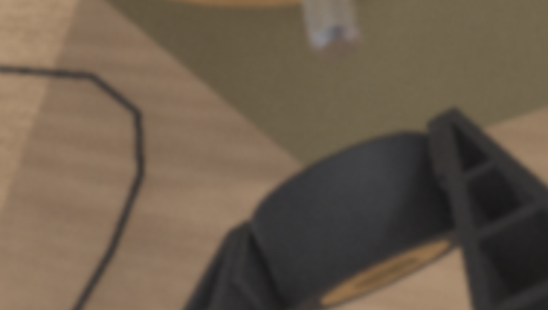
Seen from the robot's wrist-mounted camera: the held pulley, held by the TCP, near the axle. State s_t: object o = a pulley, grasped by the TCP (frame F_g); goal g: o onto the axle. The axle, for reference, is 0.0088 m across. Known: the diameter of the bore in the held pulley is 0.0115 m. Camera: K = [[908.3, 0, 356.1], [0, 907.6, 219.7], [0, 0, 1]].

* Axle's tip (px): [337, 49]
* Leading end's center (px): [341, 178]
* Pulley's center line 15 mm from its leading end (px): [381, 264]
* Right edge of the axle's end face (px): [354, 46]
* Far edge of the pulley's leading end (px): [341, 202]
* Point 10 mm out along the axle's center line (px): [346, 101]
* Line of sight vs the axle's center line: 56 degrees
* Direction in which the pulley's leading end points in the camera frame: [-0.42, -0.89, 0.20]
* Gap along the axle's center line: 22 mm
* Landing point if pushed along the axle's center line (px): [320, 61]
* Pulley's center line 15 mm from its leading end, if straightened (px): [356, 266]

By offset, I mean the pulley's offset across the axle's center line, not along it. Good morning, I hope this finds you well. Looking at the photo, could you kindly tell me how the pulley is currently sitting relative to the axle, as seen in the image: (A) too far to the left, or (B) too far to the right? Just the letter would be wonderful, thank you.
A

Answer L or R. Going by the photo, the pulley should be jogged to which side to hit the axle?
R

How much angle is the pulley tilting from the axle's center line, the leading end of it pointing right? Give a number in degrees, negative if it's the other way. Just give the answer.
-15

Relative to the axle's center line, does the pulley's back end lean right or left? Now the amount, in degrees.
Right, 15 degrees

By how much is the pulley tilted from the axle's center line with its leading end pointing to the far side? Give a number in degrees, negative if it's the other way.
-11

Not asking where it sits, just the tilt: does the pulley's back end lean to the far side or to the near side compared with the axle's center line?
Far side
